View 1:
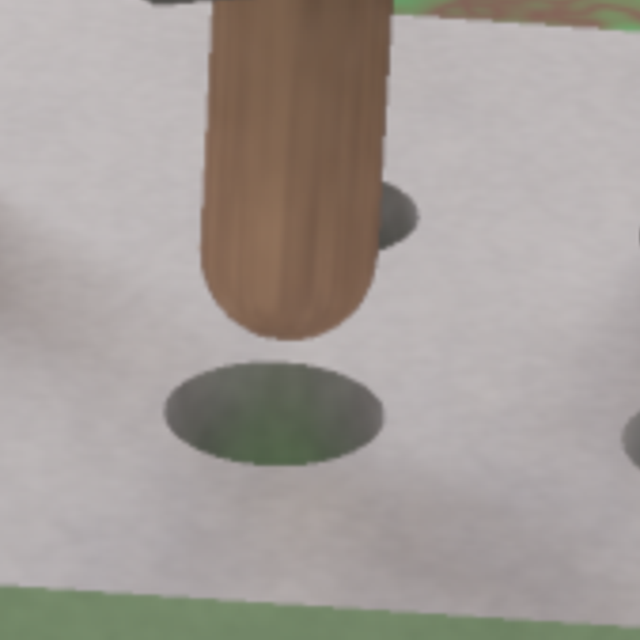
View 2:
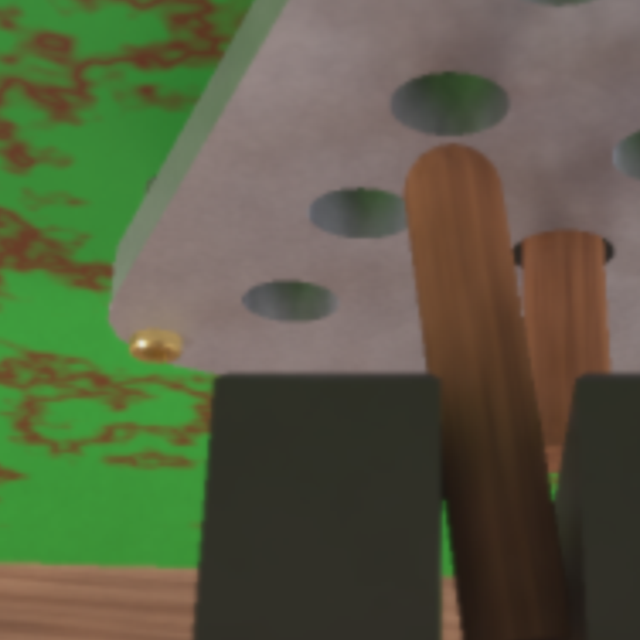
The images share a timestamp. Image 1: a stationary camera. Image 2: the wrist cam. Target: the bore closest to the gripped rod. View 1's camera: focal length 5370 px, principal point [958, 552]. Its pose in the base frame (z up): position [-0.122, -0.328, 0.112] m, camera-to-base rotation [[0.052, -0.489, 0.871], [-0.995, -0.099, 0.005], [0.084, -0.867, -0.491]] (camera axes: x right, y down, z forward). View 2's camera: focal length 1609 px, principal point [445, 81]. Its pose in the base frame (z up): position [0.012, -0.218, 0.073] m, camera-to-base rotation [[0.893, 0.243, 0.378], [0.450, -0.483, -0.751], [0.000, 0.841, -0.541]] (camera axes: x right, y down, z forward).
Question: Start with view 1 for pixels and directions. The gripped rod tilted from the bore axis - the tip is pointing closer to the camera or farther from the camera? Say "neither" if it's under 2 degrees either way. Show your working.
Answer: If it were straight, the gripped rod would be seen about 62° from end-on
It's seen about 71° from end-on
Its back end leans 71 - 62 = 9° farther from the camera, so its tip points closer to the camera
Final answer: Closer
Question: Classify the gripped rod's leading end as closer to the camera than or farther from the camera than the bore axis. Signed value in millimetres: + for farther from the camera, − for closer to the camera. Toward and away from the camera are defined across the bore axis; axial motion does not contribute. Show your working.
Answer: View 1: tip at [284, 335], bore at [274, 413]
View 2: tip at [446, 149], bore at [450, 105]
Let g be the gap along the axis, d the offset away from view 1's camera, and s the offset to the right in view 1
s ≈ 0.3 mm
In view 1 it looks 2.9 mm out along the axis: 0.88 g + 0.48 d = 2.9
In view 2 it looks -0.2 mm across the axis (right is positive): 0.95 d - 0.31 s = -0.2
Solving: g = 3.4 mm, d = -0.1 mm
Final answer: -0.1
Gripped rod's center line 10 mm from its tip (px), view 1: [298, 75]
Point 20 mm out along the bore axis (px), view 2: [450, 382]
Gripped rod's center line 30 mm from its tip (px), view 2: [514, 609]
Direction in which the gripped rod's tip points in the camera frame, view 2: [-0.13, -0.87, 0.47]
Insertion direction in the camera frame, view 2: [0.00, -0.84, 0.54]
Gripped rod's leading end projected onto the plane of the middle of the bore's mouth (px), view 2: [446, 106]
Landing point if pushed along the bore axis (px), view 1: [282, 415]
